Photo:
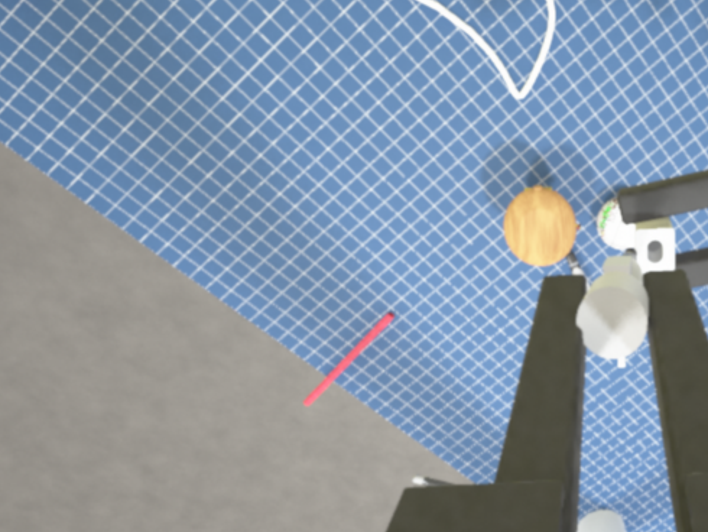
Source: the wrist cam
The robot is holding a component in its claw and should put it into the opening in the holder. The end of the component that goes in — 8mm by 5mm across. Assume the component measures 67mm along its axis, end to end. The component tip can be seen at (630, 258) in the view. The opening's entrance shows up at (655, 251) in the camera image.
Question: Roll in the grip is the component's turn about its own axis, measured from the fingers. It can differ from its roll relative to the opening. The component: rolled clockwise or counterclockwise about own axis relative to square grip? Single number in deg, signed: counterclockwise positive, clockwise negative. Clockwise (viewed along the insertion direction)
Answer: -1
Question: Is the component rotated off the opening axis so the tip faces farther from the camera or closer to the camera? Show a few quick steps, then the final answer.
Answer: If it were straight, the component would be seen about 21° from end-on
It's seen about 12° from end-on
Its back end leans 21 - 12 = 9° closer to the camera, so its tip points farther from the camera
Final answer: farther
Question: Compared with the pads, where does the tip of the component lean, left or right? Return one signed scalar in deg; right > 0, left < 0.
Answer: 6
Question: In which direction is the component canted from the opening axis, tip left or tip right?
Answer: right
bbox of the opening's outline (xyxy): [646, 239, 663, 263]
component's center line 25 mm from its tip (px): (625, 275)
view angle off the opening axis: 21°
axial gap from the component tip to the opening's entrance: 4.8 mm
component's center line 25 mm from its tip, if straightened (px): (632, 288)
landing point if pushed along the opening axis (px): (630, 253)
